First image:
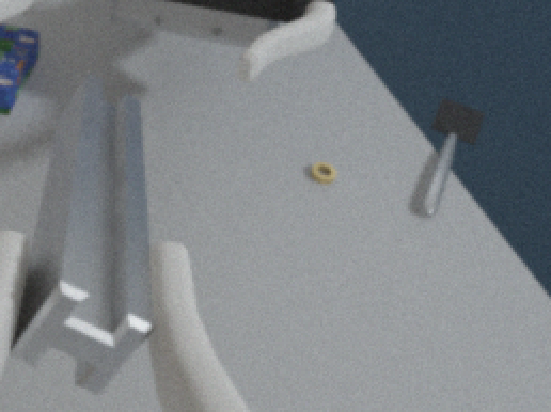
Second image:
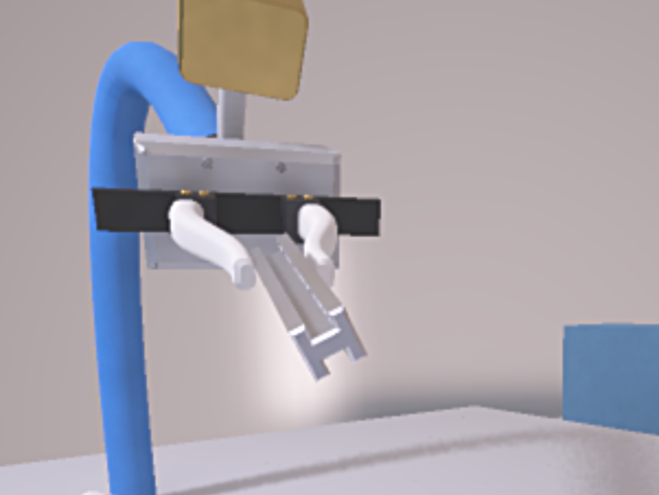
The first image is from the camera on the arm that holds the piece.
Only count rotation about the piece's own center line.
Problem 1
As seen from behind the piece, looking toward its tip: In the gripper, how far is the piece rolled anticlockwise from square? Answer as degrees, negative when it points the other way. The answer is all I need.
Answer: -26
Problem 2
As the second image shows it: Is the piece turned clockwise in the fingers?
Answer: No
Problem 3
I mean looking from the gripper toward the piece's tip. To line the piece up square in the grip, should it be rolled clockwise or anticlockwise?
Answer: Anticlockwise
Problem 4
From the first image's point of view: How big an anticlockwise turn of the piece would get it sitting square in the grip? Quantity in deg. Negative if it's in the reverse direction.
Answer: 26
